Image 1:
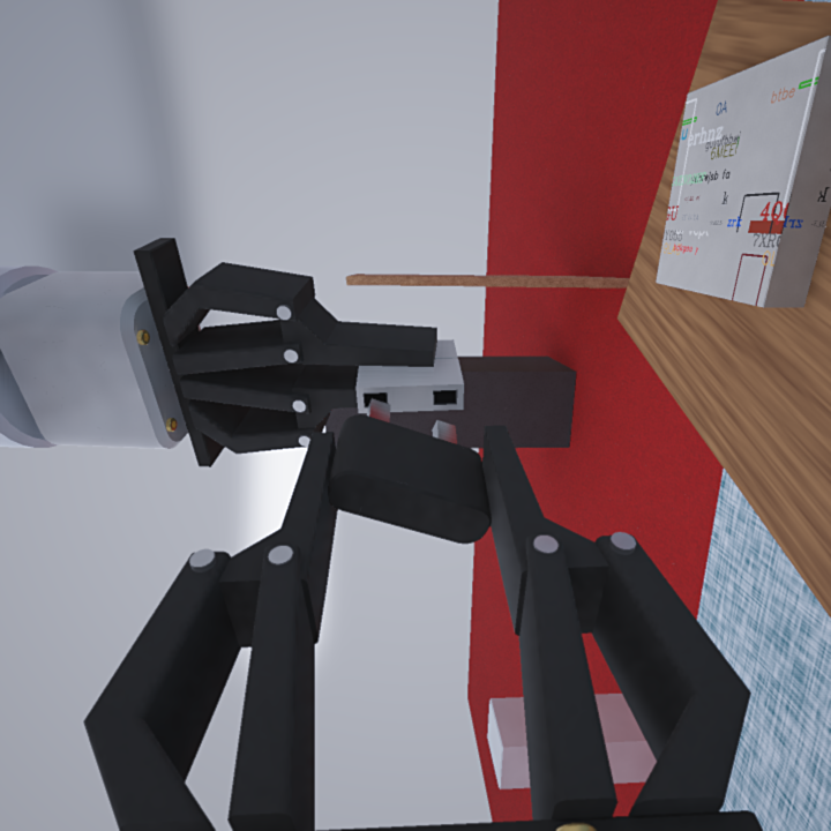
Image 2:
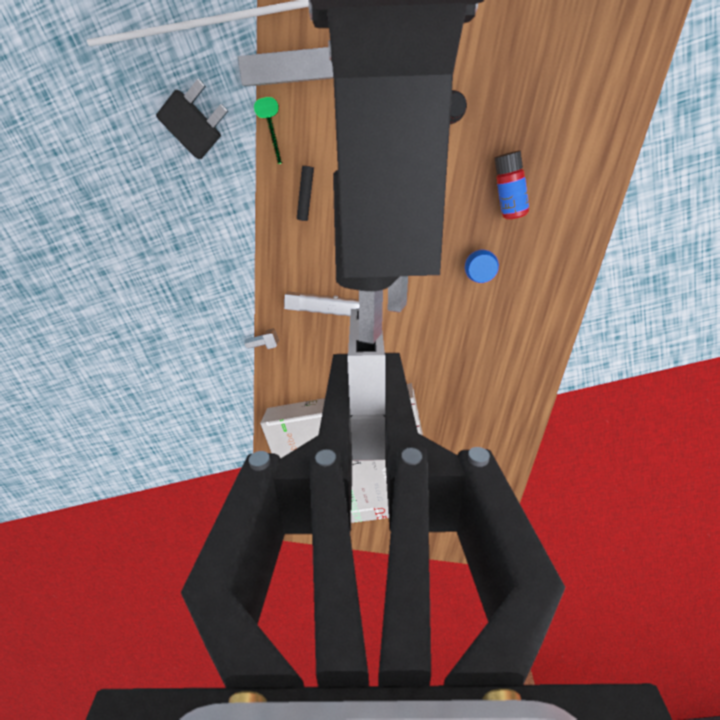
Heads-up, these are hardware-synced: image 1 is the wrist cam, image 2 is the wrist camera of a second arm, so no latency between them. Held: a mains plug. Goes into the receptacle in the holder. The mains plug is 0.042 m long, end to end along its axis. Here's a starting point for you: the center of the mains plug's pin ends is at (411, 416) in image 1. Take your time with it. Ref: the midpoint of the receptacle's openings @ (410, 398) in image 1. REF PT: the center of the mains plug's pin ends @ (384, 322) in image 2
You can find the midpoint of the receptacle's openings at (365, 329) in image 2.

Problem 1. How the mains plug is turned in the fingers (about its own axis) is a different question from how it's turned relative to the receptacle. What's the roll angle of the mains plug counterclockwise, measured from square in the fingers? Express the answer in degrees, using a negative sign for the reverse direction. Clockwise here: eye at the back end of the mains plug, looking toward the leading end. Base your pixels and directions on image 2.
-23
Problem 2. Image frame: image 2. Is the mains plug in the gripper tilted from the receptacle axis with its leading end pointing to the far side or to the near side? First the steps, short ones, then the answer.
If it were straight, the mains plug would be seen about 67° from end-on
It's seen about 65° from end-on
Its back end leans 67 - 65 = 2° to the near side, so its leading end points to the far side
So: far side
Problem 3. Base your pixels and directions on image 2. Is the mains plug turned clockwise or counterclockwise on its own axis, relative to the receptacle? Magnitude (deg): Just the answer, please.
clockwise, 23°
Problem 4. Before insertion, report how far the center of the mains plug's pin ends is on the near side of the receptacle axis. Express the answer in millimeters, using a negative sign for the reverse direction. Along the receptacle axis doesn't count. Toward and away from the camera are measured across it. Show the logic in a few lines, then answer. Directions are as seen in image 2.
Image 2: leading end at (384, 322), receptacle at (365, 329)
Image 1: leading end at (411, 416), receptacle at (410, 398)
Let g be the gap along the axis, d the offset away from image 2's camera, and s the offset to the right in image 2
s ≈ 5.5 mm
In image 2 it looks 1.7 mm out along the axis: 0.92 g + 0.4 d - 0.01 s = 1.7
In image 1 it looks 0.2 mm across the axis (right is positive): 1.0 d - 0.03 s = 0.2
Solving: g = 1.7 mm, d = 0.4 mm
So: -0.4
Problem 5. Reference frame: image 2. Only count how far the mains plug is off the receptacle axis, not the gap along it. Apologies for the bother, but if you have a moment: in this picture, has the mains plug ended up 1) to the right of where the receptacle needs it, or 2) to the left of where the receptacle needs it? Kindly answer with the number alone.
1
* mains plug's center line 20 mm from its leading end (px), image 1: (411, 455)
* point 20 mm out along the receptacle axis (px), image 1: (412, 434)
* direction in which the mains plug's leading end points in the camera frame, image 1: [0.01, -0.54, 0.84]
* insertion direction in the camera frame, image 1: [-0.03, -0.52, 0.85]
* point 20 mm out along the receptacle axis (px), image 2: (364, 260)
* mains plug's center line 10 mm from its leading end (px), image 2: (385, 289)
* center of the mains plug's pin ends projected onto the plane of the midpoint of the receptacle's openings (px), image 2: (384, 328)
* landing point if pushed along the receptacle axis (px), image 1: (411, 413)
